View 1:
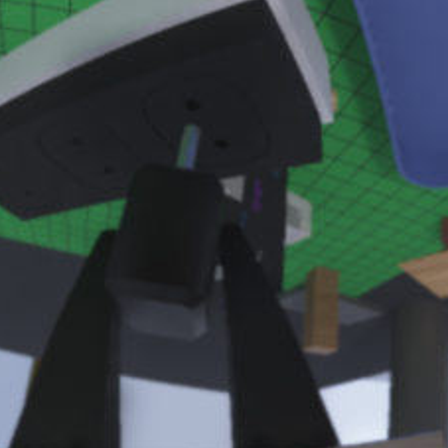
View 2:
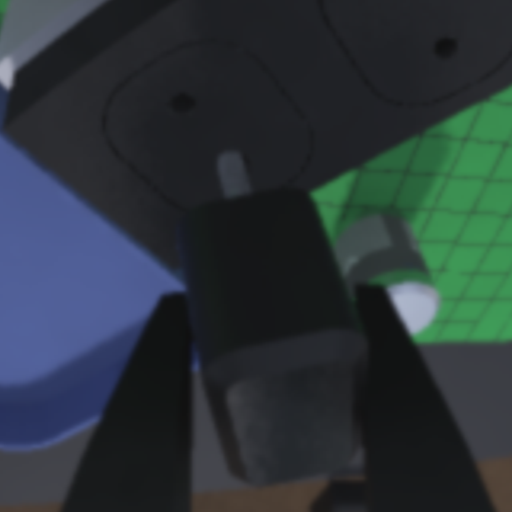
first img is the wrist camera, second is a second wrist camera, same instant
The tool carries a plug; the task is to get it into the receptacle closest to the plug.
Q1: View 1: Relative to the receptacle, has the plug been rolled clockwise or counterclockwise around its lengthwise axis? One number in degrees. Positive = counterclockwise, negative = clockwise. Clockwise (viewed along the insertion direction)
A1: -27.4
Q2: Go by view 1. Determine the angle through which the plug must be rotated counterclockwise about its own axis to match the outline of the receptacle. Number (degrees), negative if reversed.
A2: 27.4
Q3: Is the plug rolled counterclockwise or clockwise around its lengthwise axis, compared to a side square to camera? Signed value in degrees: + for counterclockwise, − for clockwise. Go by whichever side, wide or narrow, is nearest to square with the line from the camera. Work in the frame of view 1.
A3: 8.7
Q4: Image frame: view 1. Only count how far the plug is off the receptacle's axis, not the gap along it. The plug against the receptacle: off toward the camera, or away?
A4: toward the camera
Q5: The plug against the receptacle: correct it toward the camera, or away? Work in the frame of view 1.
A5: away
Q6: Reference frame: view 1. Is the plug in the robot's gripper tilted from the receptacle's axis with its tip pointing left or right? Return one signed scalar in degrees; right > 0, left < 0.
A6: 2.1
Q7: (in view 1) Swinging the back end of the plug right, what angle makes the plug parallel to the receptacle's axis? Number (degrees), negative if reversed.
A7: 2.1
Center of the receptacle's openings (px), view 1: (207, 126)
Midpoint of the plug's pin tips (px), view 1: (193, 150)
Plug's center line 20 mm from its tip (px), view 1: (180, 212)
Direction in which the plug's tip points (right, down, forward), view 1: [0.17, -0.91, 0.38]
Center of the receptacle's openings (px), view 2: (211, 136)
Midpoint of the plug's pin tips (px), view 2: (235, 199)
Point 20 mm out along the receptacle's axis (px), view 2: (223, 207)
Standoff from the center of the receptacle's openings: 1.3 cm
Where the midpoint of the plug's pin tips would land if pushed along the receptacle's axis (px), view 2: (226, 153)
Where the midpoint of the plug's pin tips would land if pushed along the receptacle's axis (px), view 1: (199, 115)
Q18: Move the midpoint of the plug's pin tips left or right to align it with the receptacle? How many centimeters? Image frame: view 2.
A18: Left, 0.2 cm
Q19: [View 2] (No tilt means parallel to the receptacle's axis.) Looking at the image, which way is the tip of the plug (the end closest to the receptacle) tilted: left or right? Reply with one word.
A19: left
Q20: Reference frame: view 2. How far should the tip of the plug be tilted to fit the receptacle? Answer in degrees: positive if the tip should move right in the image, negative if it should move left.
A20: +2.2°
